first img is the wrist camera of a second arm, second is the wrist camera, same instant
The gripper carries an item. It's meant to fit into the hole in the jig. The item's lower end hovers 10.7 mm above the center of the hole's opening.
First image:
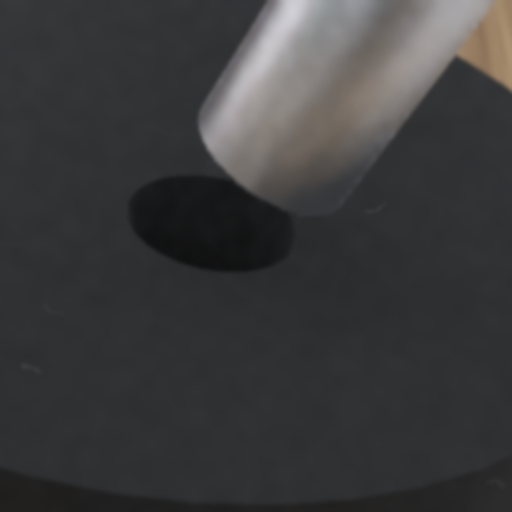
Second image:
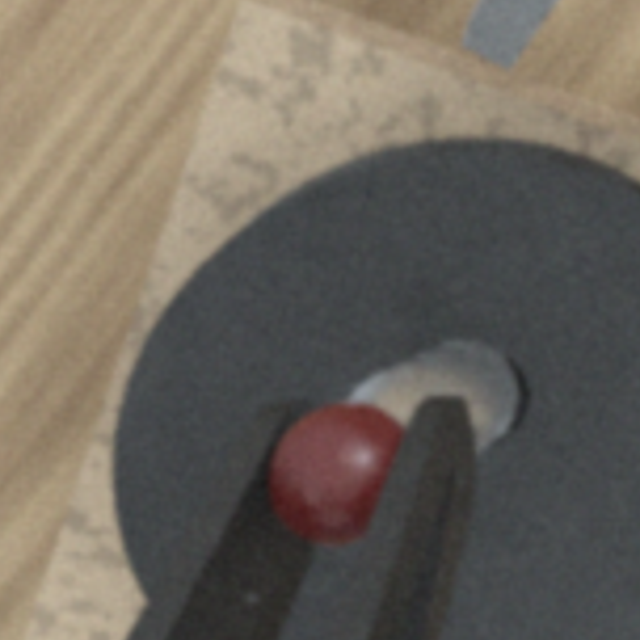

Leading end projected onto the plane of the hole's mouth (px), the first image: (247, 250)
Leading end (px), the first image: (270, 158)
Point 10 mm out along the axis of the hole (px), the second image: (470, 426)
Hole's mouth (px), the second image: (473, 399)
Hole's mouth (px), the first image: (212, 221)
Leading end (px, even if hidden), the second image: (464, 394)
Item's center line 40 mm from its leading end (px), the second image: (351, 467)
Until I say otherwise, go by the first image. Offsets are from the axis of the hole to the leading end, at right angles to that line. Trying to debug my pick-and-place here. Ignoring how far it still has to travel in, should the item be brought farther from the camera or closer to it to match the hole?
Farther
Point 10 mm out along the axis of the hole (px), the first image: (231, 136)
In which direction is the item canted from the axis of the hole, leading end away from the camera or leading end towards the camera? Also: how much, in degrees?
Away, 1°
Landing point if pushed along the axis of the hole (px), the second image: (468, 367)
